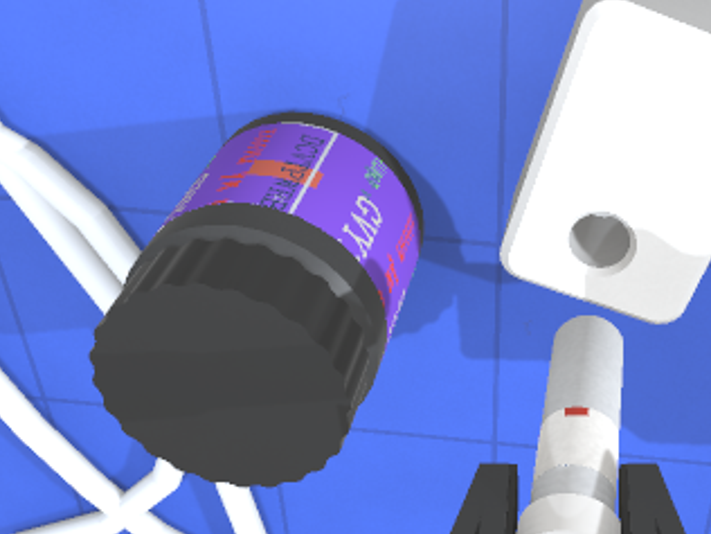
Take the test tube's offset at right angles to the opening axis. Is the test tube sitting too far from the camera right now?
No
